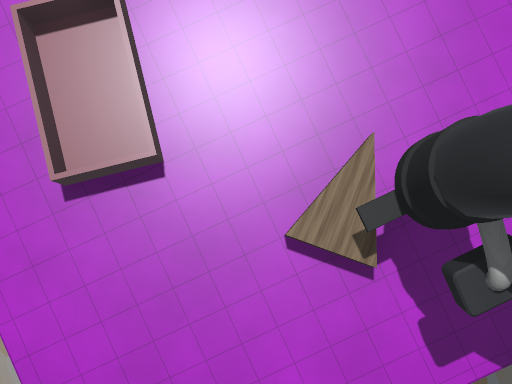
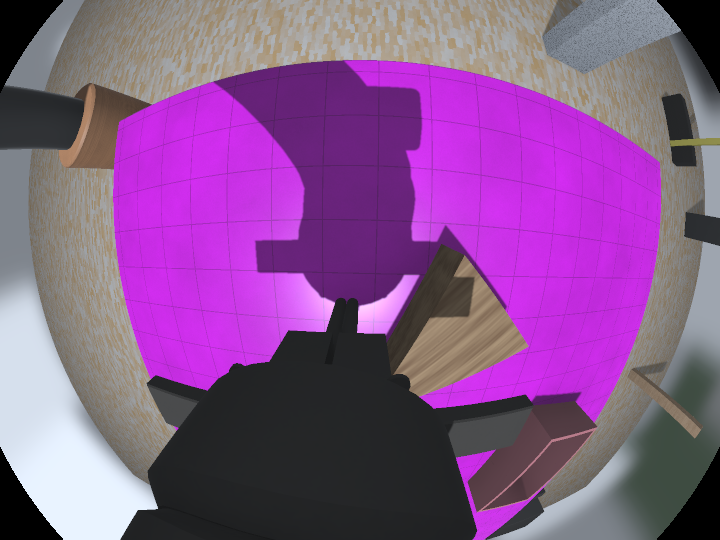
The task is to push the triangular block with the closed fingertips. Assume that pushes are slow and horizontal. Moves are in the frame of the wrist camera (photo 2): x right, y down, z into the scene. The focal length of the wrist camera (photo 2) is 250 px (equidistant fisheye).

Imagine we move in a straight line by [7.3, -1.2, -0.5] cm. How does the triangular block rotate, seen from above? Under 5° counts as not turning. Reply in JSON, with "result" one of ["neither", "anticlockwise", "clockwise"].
{"result": "clockwise"}

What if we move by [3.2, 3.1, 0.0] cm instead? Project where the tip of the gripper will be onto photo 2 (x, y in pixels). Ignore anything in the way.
[401, 362]

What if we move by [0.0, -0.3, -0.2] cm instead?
[346, 304]

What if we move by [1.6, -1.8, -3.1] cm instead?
[381, 280]
